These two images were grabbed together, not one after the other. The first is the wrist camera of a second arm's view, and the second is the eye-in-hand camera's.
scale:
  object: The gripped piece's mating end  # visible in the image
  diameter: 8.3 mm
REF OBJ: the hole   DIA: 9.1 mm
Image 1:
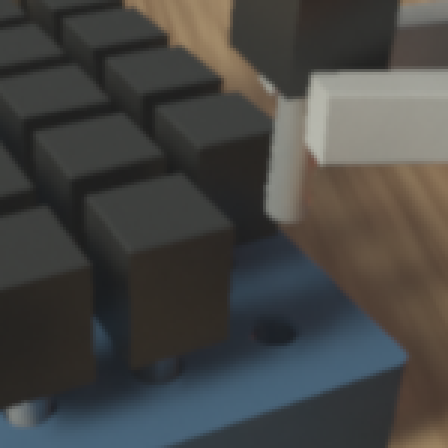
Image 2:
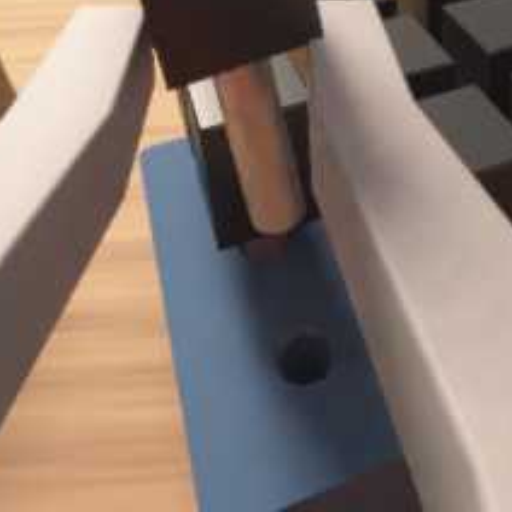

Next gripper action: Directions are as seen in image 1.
Swing the gripped piece's top 6° further from the camera, pivoting on its tip. Move the gripped piece 1.8 mm further from the camera. Then slide it straight in.
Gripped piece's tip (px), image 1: [287, 209]
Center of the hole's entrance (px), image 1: [274, 330]
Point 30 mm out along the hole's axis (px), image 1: [285, 207]
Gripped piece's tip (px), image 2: [278, 212]
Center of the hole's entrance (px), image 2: [305, 355]
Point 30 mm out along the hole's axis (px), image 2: [290, 216]
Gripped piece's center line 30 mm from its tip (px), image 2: [235, 43]
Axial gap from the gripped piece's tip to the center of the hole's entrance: 30.8 mm
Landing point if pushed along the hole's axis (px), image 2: [294, 354]
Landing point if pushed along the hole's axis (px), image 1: [275, 335]
